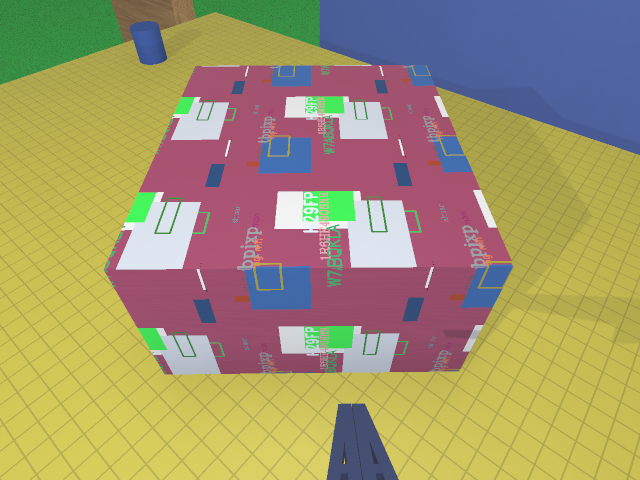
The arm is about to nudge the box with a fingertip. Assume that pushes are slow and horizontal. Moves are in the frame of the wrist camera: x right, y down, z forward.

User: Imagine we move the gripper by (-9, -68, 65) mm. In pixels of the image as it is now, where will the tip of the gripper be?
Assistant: (320, 204)

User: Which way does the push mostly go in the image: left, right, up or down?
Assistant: up

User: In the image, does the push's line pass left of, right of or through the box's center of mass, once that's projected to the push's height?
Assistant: Through it

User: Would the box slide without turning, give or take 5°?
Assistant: Yes

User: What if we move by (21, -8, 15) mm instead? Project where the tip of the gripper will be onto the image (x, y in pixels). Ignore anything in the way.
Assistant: (409, 366)

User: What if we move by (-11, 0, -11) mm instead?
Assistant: (314, 426)

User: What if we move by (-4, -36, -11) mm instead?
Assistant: (340, 297)

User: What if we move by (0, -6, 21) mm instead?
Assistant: (347, 370)
